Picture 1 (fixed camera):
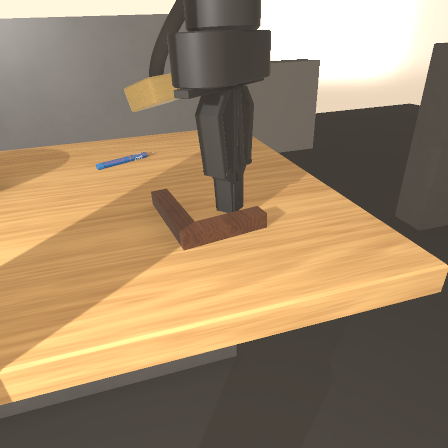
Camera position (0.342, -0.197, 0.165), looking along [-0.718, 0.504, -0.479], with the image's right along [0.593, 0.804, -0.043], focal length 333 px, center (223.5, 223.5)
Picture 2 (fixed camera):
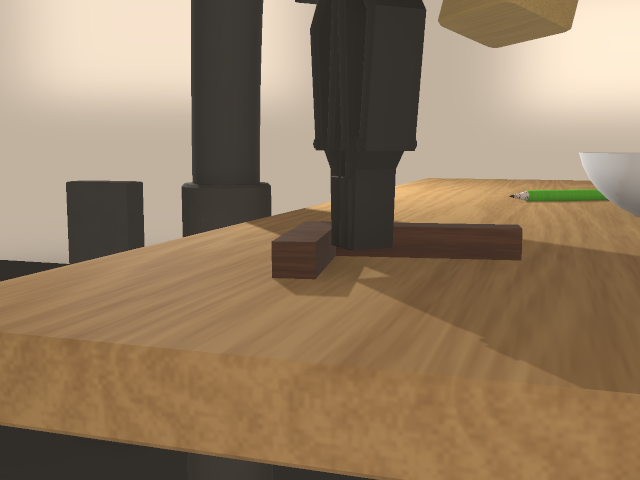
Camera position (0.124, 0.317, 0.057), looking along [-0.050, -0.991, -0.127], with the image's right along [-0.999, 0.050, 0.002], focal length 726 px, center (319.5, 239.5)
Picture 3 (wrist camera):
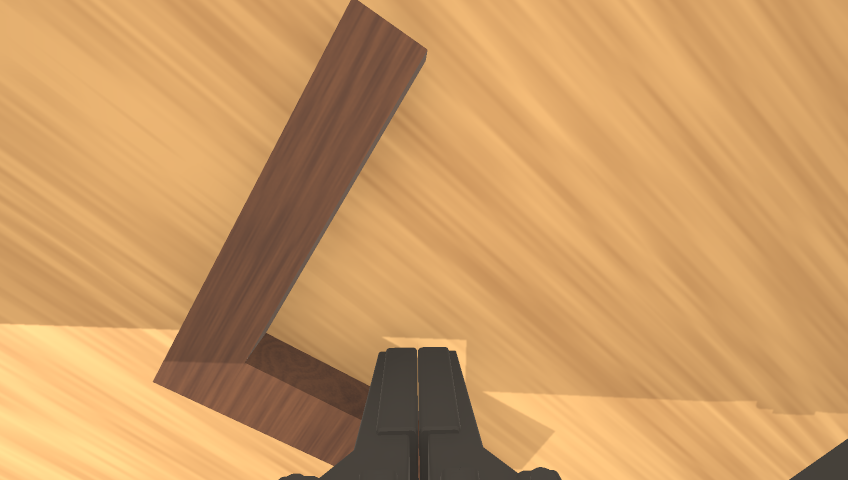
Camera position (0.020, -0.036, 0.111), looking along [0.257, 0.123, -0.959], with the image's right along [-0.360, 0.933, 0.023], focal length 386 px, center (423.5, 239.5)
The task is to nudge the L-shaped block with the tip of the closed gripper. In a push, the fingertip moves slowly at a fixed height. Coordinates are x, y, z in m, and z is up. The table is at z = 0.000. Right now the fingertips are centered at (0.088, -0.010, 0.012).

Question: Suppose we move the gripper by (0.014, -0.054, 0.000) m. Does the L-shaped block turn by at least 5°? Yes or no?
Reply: Yes

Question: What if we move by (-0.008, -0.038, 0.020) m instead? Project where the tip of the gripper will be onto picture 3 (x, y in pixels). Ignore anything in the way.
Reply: (279, 357)

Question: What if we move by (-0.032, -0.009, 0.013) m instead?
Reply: (429, 298)
